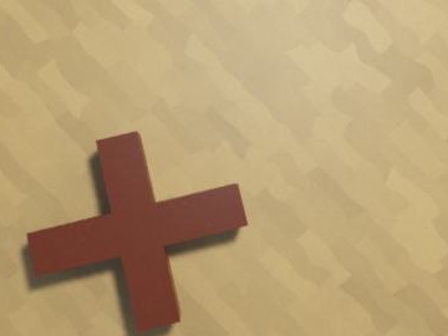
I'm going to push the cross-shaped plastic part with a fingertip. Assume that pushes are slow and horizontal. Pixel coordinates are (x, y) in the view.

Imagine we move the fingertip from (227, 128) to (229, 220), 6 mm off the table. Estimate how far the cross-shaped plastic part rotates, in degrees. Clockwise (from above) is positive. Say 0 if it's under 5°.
22

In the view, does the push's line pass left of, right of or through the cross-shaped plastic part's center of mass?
Right of it

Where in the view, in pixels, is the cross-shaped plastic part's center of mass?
(139, 227)

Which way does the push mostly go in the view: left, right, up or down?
down
